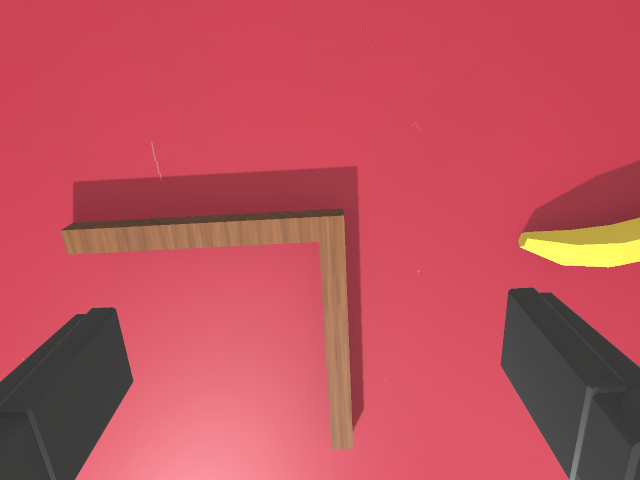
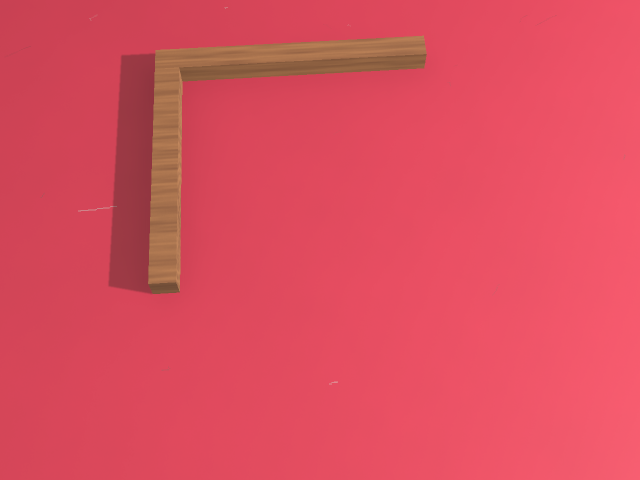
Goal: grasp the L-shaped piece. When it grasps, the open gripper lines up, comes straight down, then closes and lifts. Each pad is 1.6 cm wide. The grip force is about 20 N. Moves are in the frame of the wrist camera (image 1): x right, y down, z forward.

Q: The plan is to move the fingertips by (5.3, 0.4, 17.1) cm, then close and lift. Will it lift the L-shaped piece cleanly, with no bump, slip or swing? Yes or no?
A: No

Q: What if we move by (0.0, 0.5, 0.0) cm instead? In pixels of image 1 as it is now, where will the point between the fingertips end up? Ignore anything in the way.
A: (313, 360)

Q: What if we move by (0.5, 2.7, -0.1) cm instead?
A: (336, 464)

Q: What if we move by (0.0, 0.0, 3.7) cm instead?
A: (314, 310)

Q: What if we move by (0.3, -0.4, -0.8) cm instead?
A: (328, 324)

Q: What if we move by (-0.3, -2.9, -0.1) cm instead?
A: (300, 199)

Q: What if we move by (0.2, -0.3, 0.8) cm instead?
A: (320, 315)

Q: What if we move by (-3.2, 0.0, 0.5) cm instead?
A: (171, 332)
